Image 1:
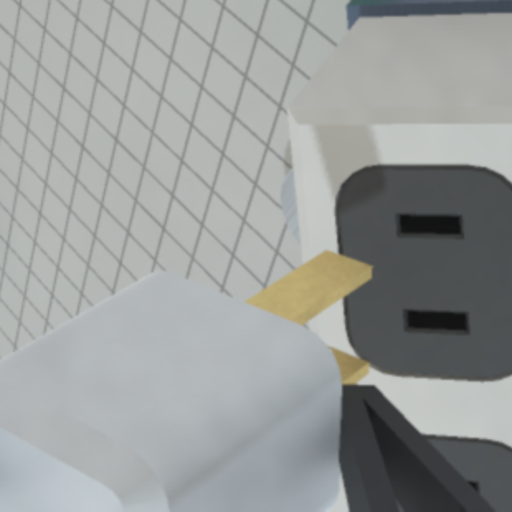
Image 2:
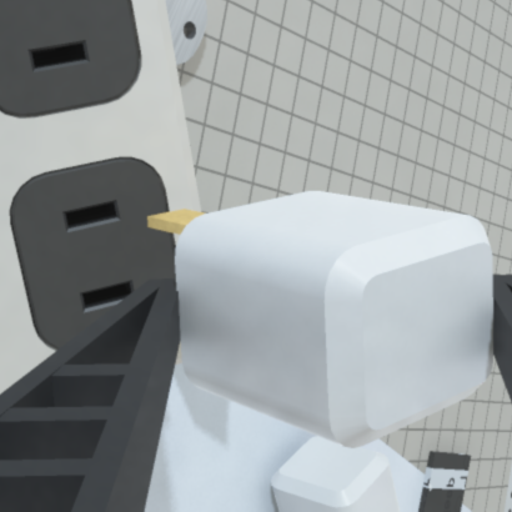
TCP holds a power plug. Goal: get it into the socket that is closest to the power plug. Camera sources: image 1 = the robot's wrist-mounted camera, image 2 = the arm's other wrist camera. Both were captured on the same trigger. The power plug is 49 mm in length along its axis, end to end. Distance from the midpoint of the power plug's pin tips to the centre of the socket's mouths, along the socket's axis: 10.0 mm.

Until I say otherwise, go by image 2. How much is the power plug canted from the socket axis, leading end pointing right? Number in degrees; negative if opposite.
-22
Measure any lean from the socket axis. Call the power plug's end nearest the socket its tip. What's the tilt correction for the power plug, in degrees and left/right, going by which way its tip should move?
22° right
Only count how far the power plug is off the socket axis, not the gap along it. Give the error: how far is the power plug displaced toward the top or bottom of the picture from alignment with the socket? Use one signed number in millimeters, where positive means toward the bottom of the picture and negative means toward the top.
-1.3 mm
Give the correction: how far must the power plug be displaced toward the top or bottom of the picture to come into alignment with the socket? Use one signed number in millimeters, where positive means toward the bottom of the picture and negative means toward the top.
+1.3 mm
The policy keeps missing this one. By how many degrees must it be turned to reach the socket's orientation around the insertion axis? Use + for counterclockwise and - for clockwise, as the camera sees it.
7°
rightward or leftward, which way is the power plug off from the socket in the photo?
rightward
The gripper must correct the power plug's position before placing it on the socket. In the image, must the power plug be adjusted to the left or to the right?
To the left
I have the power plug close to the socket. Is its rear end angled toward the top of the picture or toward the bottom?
Top
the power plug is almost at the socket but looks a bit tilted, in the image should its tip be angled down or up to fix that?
its tip should be angled up.
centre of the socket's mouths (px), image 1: [432, 274]
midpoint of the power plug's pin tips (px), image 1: [349, 310]
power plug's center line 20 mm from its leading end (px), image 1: [241, 385]
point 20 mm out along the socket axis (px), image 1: [401, 353]
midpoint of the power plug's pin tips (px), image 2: [168, 261]
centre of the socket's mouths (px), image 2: [100, 256]
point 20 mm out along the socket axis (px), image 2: [127, 297]
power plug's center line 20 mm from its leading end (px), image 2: [259, 285]
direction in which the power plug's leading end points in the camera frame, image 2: [-0.69, -0.13, 0.71]
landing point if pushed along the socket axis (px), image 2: [152, 242]
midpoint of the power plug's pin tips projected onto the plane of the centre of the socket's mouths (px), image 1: [367, 273]
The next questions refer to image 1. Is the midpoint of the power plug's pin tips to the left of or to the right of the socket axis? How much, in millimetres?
7.2 mm left
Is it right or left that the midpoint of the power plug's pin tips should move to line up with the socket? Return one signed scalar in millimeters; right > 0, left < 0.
7.2
